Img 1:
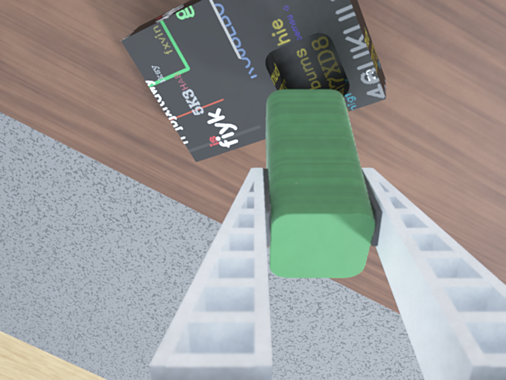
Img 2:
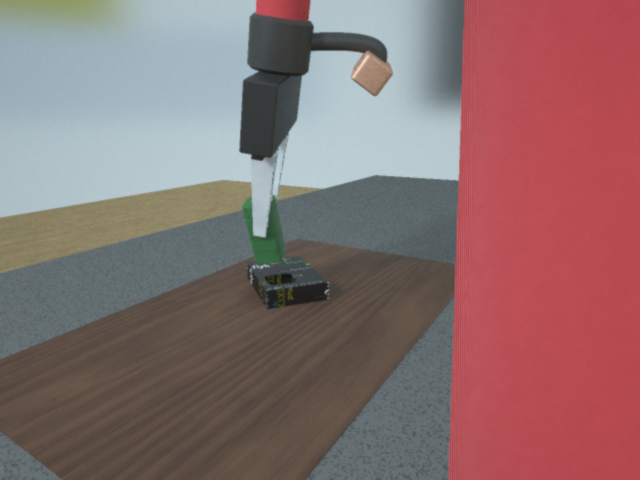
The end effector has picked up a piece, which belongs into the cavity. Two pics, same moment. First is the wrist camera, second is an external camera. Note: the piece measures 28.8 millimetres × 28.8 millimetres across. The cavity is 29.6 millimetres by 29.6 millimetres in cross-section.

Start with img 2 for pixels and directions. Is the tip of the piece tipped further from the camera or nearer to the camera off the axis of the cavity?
further
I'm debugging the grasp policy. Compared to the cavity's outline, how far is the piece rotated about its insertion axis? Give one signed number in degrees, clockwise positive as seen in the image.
27°
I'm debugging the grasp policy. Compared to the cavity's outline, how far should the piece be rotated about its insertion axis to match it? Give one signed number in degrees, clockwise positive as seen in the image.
-27°
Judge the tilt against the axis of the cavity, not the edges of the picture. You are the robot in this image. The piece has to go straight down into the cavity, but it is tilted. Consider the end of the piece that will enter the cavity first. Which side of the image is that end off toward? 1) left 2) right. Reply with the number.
2
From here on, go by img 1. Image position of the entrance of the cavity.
[307, 75]
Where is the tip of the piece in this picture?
[303, 122]
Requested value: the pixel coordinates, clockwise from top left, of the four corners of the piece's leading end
[266, 89], [346, 89], [336, 151], [265, 151]
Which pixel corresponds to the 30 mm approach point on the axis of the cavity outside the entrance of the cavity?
[297, 107]
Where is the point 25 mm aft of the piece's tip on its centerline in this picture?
[309, 164]
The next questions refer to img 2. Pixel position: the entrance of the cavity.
[280, 278]
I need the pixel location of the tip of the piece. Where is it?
[271, 256]
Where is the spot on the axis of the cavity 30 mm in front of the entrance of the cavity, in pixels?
[279, 251]
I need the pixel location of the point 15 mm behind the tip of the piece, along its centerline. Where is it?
[268, 243]
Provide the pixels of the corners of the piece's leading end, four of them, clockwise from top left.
[260, 250], [287, 248], [282, 262], [254, 264]
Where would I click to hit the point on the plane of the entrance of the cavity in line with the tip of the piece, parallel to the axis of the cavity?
[272, 279]
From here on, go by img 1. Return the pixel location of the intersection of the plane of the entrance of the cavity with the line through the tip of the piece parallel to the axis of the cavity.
[311, 93]
